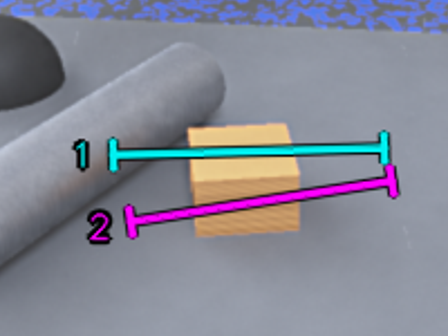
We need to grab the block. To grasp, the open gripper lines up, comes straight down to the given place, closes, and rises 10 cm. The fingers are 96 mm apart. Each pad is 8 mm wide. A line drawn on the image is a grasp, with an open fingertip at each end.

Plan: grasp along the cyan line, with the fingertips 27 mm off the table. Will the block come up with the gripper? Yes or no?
No
